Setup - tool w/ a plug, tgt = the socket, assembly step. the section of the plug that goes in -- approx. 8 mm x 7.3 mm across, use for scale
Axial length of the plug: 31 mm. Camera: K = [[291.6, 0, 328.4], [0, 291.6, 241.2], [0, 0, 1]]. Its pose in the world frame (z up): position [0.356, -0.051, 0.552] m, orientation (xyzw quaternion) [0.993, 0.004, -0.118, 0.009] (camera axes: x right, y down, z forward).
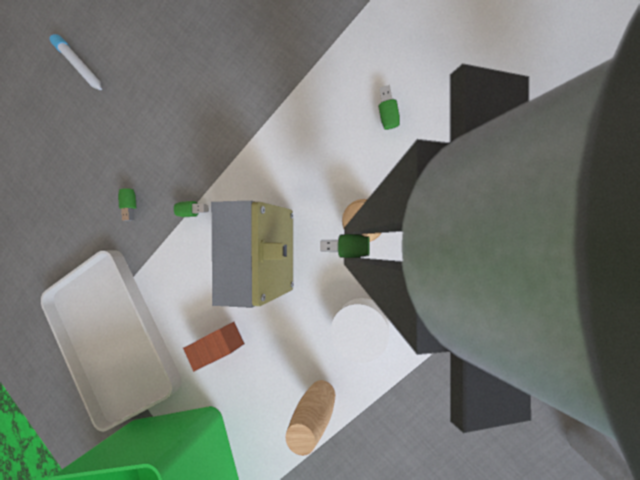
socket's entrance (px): (284, 250)
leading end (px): (321, 245)
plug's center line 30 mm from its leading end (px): (368, 246)
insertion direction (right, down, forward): [-0.97, 0.00, 0.23]
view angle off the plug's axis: 75°
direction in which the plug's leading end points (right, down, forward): [-0.97, 0.00, 0.24]
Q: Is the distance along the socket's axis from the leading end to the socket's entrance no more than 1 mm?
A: no
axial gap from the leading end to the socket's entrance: 2.63 cm
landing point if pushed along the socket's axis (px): (282, 245)
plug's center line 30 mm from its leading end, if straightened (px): (368, 246)
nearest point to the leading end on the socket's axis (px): (322, 251)
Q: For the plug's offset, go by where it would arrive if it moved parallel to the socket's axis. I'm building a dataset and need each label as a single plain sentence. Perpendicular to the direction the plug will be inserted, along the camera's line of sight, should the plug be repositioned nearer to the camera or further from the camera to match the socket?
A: It should be repositioned further from the camera.
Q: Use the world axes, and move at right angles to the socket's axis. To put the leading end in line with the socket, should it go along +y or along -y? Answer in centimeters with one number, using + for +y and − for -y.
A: -0.36
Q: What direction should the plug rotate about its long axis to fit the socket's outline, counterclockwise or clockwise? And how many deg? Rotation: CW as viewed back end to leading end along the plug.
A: Unclear from this view: somewhere between 21° clockwise and 16° counterclockwise. I'd look again from closer, or from another side.
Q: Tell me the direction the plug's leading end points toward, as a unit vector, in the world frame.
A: [-1.00, -0.01, 0.00]
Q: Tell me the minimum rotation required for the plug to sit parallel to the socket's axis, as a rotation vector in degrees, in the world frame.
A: [0, 0, 0]
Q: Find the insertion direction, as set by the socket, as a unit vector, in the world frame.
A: [-1.00, -0.01, 0.00]
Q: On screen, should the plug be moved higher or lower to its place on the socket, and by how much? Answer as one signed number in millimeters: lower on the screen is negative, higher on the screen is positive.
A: -3.5 mm
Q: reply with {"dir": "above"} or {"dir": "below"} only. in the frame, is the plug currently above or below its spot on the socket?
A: {"dir": "above"}
